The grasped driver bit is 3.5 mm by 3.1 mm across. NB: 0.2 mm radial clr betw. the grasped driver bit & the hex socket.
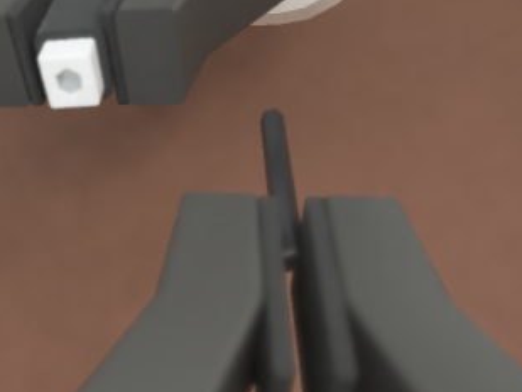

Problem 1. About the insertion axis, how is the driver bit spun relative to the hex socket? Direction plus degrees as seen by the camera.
CW 16.4°
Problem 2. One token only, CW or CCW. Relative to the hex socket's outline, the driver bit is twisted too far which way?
CW
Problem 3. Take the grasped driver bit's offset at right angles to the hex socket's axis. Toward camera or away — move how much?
1.7 mm toward the camera.
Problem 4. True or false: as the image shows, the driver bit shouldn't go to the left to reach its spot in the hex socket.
False
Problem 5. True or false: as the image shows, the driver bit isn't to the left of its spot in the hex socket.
True
